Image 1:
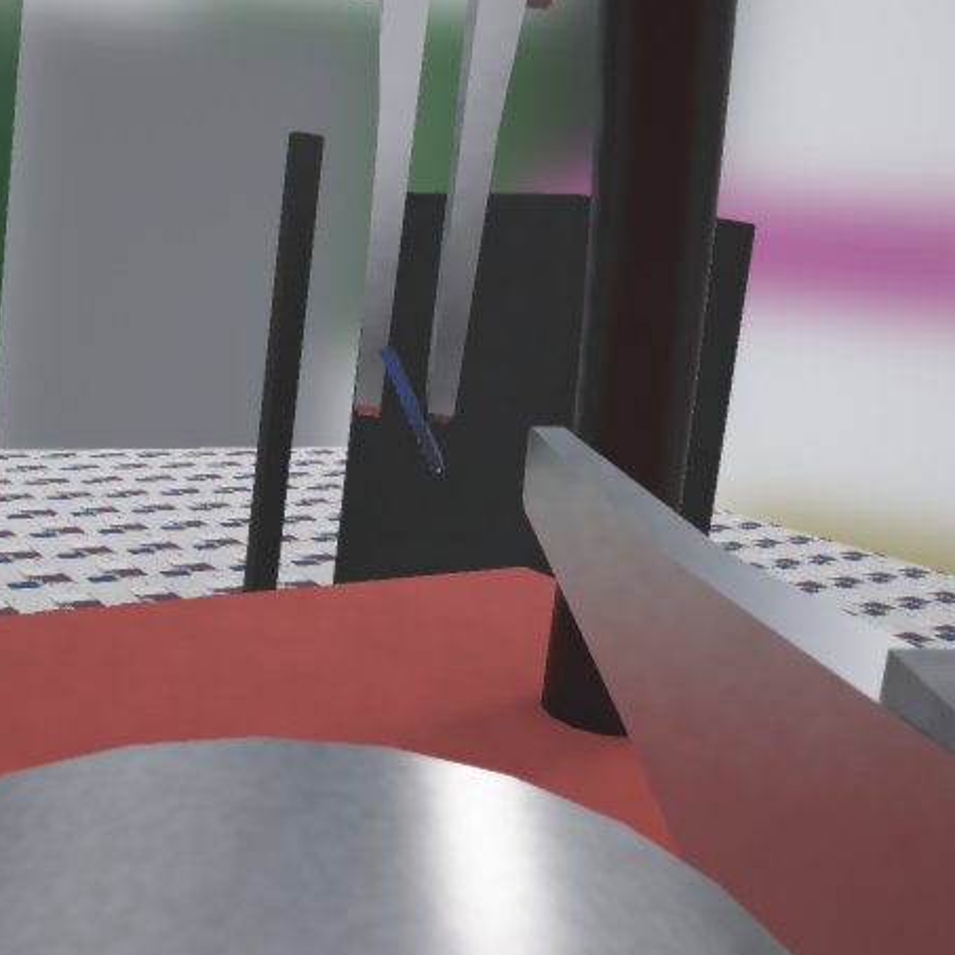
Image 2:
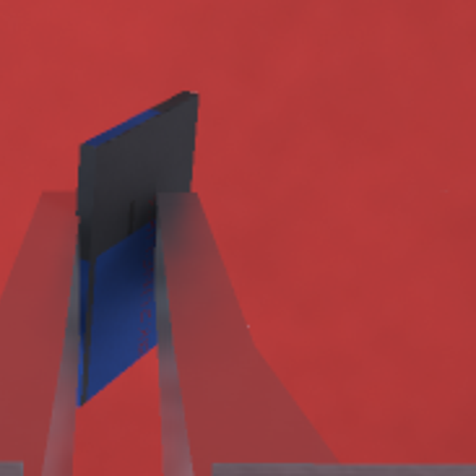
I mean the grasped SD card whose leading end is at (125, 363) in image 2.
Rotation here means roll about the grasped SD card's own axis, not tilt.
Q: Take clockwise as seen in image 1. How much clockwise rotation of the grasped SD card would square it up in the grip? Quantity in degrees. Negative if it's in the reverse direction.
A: 30
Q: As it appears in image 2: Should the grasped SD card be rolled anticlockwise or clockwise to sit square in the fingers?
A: anticlockwise
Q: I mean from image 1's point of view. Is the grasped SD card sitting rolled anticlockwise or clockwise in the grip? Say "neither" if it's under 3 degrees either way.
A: anticlockwise
